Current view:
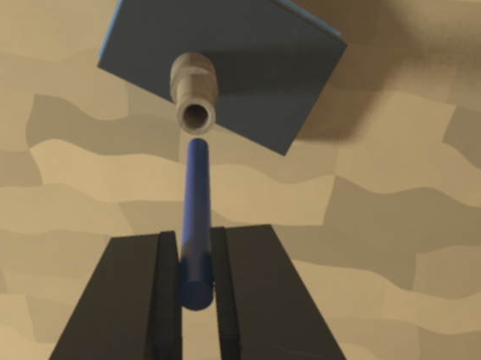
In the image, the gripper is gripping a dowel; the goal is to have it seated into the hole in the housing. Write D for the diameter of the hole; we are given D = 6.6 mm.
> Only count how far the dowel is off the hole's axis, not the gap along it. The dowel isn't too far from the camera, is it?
Yes, it is.
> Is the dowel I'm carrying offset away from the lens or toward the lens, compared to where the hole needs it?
It's offset away from the lens.
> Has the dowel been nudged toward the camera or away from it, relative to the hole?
Away from it
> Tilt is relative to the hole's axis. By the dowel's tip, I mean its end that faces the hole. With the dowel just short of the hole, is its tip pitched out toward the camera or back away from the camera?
Back away from the camera
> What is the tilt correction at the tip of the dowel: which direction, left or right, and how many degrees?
Left, 1.5°
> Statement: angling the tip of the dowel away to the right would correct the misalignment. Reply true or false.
false
